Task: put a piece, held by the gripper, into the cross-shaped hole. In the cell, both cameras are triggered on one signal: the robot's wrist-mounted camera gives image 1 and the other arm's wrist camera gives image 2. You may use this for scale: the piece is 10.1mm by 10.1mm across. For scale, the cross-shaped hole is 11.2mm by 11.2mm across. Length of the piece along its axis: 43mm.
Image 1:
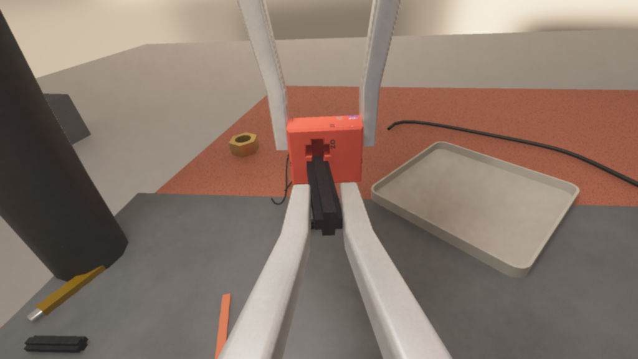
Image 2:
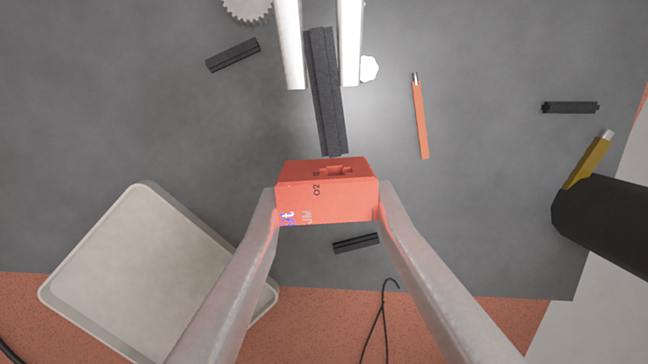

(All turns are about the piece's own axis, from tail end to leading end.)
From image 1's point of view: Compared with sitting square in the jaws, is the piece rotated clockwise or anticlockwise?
Clockwise
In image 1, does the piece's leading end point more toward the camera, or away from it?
Away
